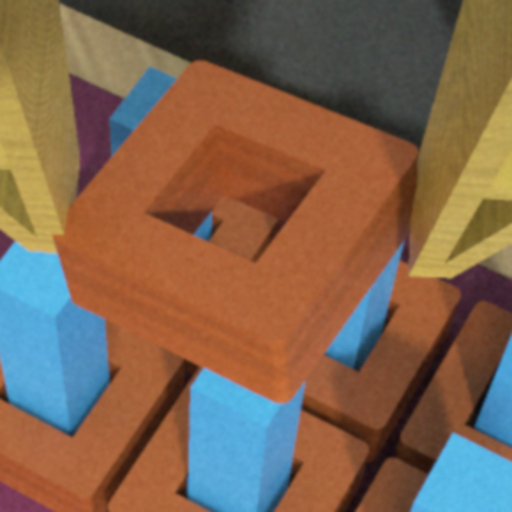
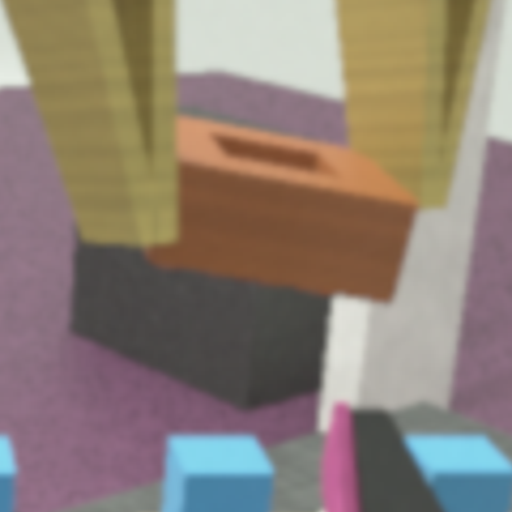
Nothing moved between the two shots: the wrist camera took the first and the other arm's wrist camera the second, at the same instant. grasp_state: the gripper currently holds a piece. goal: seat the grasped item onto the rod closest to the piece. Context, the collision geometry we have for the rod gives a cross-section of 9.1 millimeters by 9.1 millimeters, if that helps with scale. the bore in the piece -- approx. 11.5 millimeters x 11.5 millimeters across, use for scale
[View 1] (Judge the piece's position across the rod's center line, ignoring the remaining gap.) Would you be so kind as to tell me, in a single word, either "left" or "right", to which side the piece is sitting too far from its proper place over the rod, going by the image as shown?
left

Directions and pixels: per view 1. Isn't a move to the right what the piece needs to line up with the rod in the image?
Yes

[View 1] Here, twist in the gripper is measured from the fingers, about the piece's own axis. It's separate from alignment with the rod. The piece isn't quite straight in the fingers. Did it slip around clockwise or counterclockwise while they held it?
It slipped around clockwise, 29 degrees.

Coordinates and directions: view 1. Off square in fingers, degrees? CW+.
+29°

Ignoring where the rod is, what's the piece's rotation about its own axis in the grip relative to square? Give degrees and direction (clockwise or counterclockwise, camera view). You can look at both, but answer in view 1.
29° clockwise

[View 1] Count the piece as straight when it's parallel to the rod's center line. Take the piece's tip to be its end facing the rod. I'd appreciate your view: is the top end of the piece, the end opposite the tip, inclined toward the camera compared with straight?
No

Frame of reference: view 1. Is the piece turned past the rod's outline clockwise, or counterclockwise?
clockwise

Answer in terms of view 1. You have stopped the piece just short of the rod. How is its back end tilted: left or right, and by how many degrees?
Left, 7°

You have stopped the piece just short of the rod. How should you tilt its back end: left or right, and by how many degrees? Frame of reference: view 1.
Right, 7°
